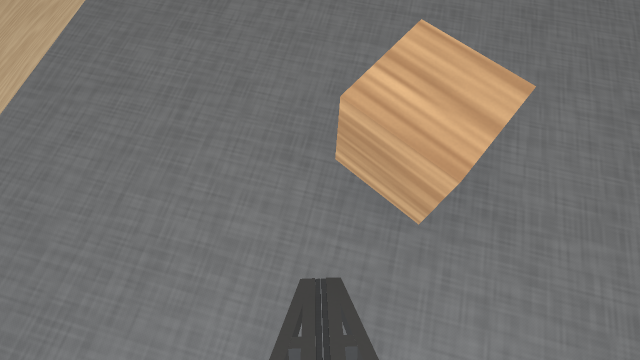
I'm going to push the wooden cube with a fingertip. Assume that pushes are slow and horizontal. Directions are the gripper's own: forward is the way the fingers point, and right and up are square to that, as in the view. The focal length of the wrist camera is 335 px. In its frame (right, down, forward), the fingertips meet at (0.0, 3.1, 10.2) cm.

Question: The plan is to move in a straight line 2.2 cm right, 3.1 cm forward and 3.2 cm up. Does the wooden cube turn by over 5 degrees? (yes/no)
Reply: yes

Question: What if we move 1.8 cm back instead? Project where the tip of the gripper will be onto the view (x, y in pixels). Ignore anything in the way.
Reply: (322, 329)
